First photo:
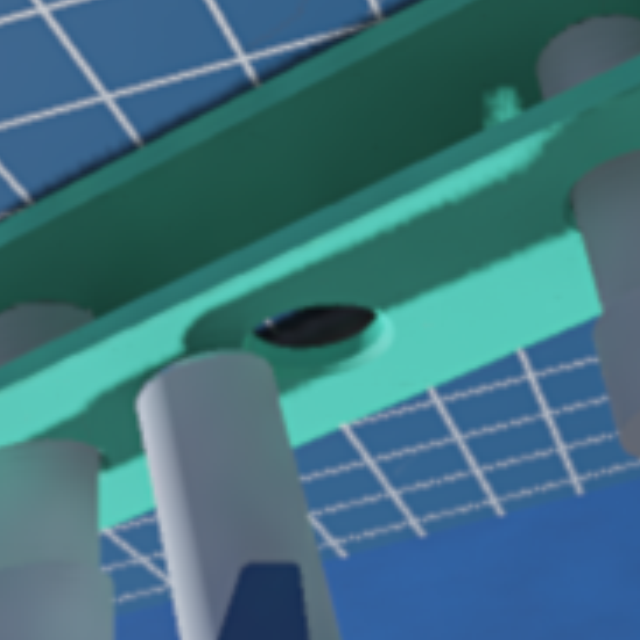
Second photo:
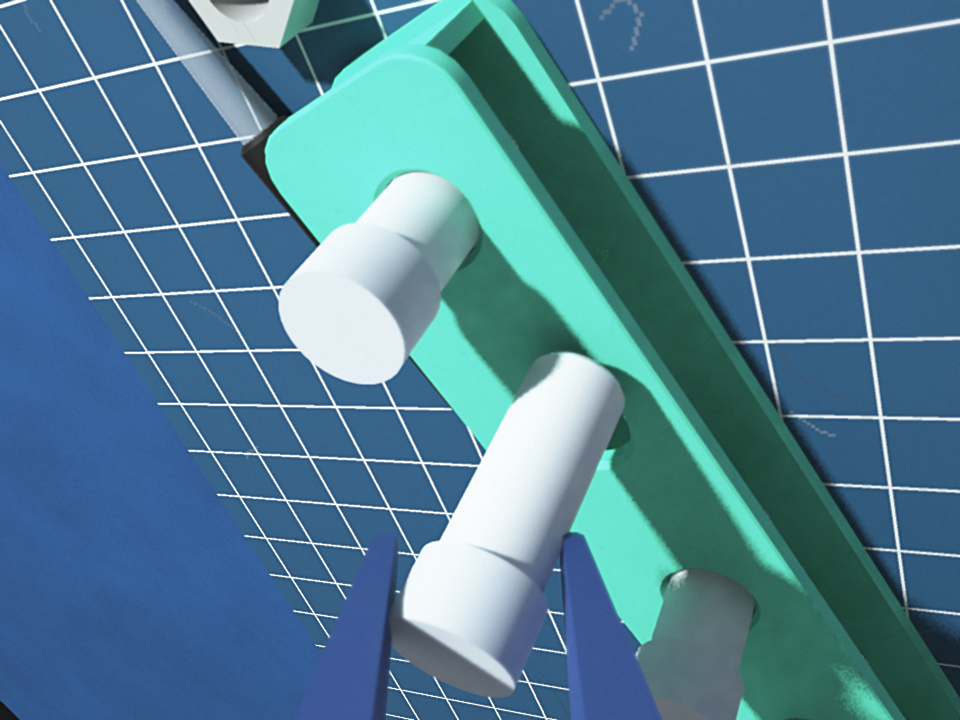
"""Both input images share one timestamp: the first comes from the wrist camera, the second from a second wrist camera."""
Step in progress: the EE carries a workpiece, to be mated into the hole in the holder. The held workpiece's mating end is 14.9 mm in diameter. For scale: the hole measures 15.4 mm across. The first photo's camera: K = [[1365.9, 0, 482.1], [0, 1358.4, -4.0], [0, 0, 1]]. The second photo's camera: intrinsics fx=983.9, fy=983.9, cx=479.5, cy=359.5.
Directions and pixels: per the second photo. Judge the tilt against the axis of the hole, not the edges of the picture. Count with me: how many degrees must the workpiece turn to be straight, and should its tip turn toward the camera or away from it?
9 degrees, away from the camera.

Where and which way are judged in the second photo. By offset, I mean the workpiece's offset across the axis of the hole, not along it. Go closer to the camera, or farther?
Farther.
